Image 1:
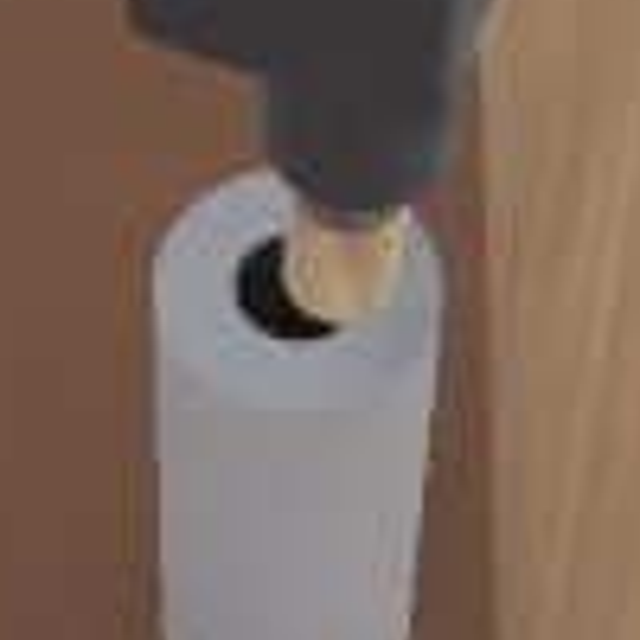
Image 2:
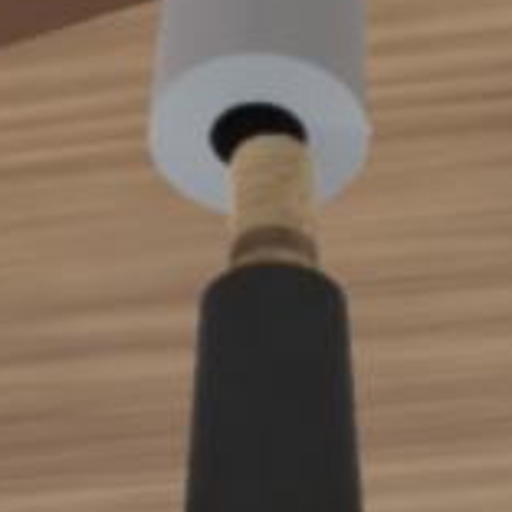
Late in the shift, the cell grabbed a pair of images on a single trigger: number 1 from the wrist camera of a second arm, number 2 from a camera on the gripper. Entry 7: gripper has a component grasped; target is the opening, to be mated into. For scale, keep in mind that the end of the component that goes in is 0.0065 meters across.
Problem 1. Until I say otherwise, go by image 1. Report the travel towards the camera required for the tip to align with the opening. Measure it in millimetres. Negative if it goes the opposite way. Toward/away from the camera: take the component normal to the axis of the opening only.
0
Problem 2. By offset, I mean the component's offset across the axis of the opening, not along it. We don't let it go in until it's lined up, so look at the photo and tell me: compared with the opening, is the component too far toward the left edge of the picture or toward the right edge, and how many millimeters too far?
Toward the right edge, 2 mm
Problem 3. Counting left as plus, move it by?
2 mm
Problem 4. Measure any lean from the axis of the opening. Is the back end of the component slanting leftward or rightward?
It slants rightward.
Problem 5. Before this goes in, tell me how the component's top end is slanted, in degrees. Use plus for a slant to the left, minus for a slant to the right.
-2°
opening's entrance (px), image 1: (298, 287)
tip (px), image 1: (339, 276)
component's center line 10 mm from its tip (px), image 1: (351, 177)
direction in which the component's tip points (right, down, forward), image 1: [-0.06, 0.58, 0.81]
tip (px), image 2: (273, 164)
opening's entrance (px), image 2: (258, 138)
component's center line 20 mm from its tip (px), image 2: (273, 374)
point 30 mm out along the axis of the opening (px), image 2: (245, 463)
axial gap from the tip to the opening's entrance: 1 mm
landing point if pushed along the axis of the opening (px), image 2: (273, 158)
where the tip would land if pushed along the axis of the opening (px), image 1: (338, 282)
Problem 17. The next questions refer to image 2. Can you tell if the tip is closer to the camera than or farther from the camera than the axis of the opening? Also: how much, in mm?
2 mm farther
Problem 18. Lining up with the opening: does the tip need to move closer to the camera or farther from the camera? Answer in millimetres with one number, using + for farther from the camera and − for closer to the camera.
-2
